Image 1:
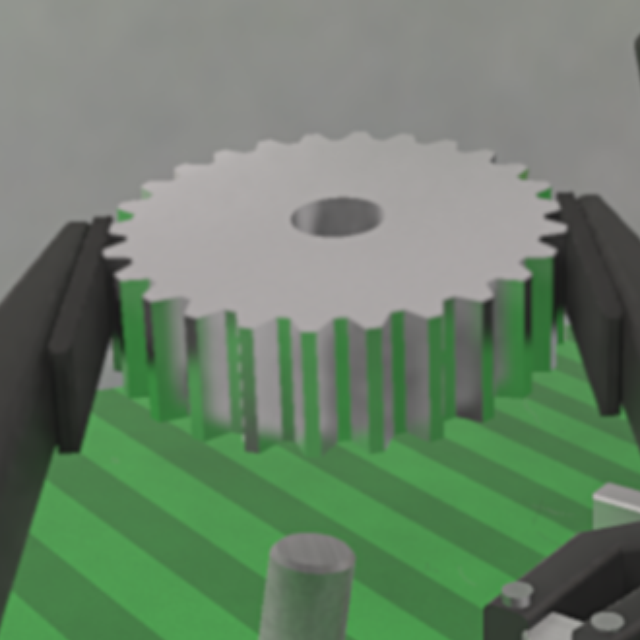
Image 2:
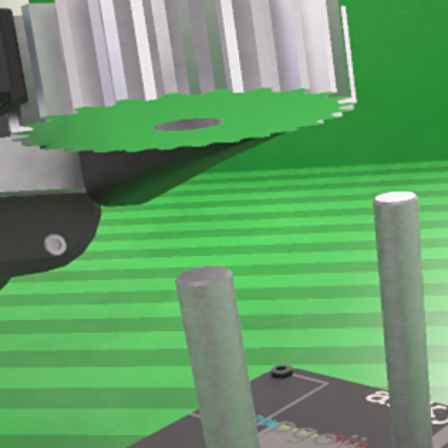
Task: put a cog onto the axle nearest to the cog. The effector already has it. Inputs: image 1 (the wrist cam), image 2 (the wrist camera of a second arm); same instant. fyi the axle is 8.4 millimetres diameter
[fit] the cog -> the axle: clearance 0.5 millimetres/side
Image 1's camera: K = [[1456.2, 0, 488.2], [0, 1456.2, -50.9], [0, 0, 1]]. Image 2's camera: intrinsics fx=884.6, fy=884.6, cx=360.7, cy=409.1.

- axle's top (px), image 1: [313, 548]
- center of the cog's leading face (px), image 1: [341, 326]
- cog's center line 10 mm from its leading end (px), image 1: [338, 235]
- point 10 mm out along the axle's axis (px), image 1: [326, 448]
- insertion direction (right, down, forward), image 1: [-0.13, 0.99, 0.00]
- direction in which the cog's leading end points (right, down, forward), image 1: [0.01, 0.97, 0.25]
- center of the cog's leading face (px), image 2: [188, 124]
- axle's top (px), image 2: [203, 273]
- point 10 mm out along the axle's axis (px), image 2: [191, 205]
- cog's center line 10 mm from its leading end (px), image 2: [177, 46]
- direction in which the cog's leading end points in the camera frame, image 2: [0.12, 0.98, 0.18]
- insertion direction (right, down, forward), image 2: [0.09, 0.89, 0.44]
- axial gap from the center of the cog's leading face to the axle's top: 21.3 mm
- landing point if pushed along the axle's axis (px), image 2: [214, 277]
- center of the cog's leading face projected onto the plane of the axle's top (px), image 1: [315, 535]
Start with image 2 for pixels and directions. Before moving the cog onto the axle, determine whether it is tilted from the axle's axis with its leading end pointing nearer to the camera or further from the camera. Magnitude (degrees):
16° nearer
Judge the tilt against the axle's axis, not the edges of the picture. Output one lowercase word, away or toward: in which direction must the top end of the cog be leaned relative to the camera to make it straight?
toward
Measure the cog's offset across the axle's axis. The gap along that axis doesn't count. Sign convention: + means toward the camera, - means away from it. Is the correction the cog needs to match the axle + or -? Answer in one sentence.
The correction is -.
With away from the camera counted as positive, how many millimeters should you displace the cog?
2.8 mm
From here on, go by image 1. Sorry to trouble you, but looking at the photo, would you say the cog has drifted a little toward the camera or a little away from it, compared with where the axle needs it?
away
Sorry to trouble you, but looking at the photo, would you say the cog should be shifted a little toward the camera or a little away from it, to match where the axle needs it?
toward
